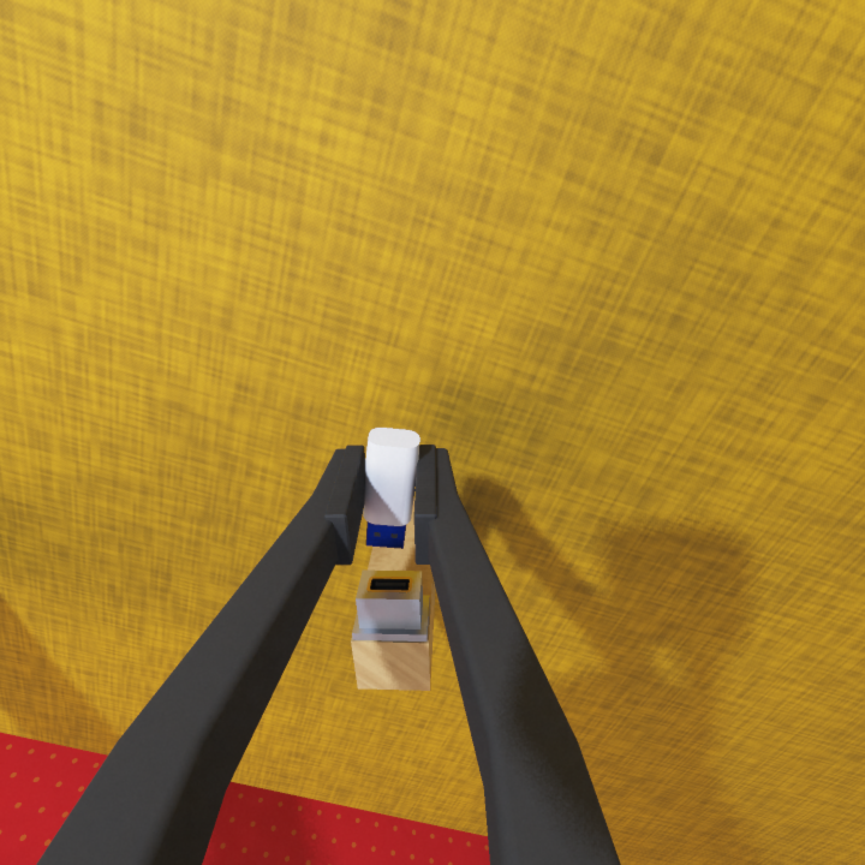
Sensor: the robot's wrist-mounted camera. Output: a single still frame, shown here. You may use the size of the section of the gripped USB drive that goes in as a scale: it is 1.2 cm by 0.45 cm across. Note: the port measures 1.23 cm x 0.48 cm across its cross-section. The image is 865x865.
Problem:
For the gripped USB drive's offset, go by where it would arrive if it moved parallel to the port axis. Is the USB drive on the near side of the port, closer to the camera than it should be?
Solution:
No

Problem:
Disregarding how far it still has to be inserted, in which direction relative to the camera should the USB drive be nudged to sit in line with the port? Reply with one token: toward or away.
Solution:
toward

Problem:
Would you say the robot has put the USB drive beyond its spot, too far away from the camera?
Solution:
Yes

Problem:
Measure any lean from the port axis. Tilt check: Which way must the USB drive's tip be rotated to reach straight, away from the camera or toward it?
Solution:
The tip must be rotated 7.6° toward the camera.

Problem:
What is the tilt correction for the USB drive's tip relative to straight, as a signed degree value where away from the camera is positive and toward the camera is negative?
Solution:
-7.6°

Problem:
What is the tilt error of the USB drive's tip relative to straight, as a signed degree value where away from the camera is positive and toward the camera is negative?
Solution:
+7.6°

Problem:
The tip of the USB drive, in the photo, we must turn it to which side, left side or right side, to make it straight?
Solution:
right

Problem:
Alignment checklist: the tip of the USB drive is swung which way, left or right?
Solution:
left
